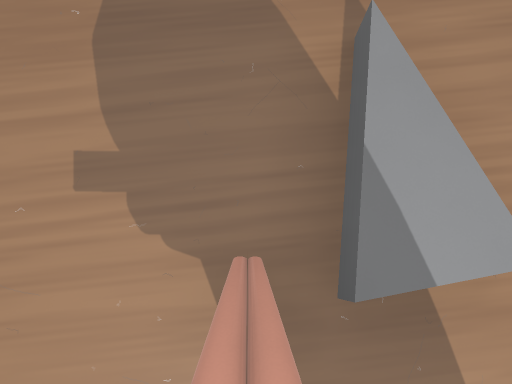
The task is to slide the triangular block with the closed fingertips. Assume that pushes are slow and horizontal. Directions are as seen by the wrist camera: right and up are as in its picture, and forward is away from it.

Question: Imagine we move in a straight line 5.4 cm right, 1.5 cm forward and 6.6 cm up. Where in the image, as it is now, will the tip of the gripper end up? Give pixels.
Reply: (378, 105)

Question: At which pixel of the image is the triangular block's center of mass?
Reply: (407, 187)

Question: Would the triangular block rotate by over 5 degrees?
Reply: Yes.
